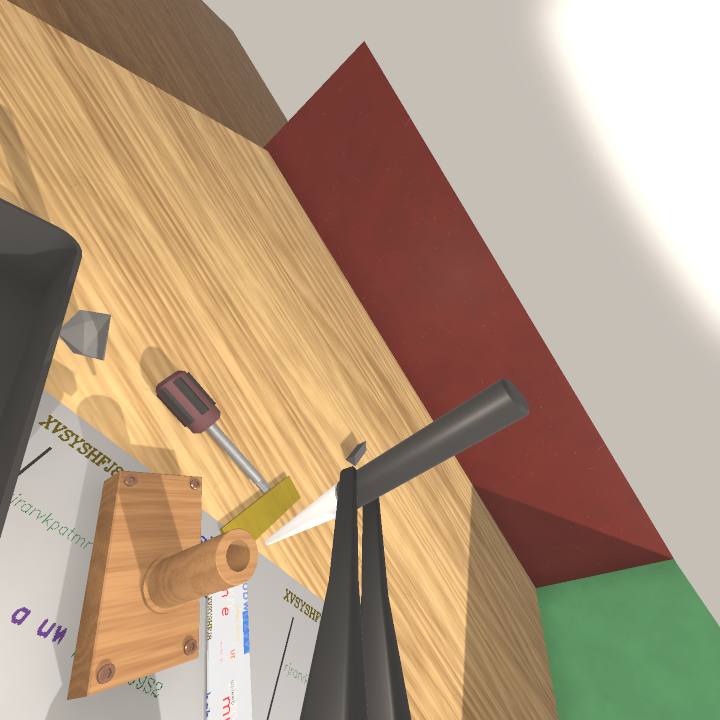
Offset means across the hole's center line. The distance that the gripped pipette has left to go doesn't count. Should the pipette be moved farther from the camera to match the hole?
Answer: No

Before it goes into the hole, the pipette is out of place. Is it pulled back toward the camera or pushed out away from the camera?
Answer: Pushed out

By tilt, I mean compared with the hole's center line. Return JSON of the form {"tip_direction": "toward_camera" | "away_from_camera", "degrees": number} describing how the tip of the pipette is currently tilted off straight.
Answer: {"tip_direction": "away_from_camera", "degrees": 7.1}

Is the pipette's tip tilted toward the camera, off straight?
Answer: No.

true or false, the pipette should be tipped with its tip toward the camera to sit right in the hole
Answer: true

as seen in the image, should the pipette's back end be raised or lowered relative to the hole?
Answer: it should be lowered.

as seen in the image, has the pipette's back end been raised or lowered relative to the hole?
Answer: it's been raised.

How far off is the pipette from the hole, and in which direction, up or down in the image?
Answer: 1 mm up

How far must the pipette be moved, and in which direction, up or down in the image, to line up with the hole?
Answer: 1 mm down
